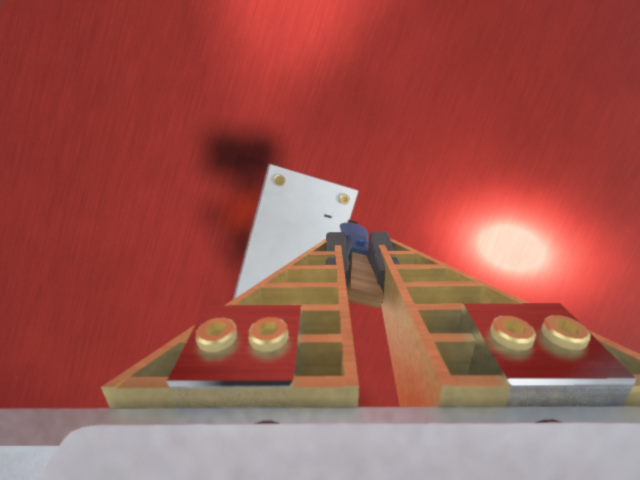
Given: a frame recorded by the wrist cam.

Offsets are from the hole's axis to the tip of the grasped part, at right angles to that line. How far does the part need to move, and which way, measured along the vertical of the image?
2.9 mm toward the bottom

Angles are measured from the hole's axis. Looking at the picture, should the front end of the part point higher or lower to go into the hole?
lower

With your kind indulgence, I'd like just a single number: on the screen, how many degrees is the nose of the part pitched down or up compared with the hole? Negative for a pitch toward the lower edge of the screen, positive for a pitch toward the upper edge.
+13°

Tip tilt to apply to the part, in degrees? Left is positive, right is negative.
+13°

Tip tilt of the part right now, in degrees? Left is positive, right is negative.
-13°

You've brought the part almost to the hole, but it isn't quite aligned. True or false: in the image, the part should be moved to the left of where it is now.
True
